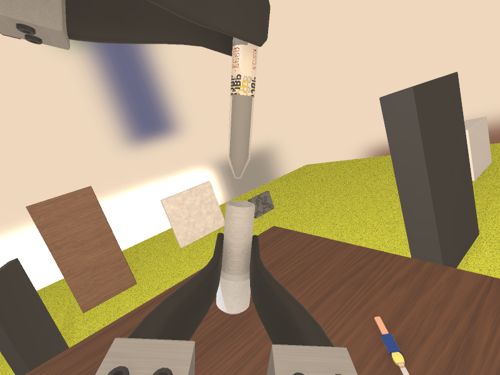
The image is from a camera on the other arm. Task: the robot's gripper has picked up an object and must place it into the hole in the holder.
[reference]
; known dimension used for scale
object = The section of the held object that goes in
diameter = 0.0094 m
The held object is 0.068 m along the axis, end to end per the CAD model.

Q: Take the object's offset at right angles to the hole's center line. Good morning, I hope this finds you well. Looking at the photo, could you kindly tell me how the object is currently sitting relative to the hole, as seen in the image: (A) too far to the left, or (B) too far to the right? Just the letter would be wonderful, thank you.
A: A
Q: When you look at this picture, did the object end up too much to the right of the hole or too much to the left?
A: left
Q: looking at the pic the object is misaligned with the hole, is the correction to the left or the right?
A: to the right
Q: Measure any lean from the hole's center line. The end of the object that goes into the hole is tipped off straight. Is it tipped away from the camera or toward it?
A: away
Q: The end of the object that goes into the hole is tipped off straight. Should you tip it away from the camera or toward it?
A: toward
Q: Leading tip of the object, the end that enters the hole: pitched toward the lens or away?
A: Away
